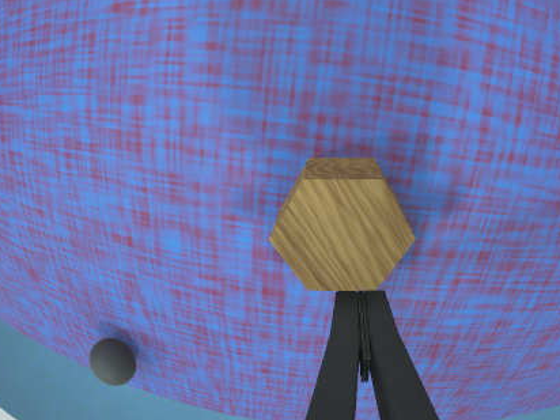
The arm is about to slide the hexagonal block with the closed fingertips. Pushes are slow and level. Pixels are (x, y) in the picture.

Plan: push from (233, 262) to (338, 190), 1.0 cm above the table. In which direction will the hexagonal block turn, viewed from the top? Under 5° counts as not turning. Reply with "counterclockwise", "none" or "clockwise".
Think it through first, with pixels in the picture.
In the picture, it goes mostly right.
The center of mass is at (342, 223).
The push's line passes above the center of mass.
Pushing right, above the center of mass, turns it clockwise.
Answer: clockwise
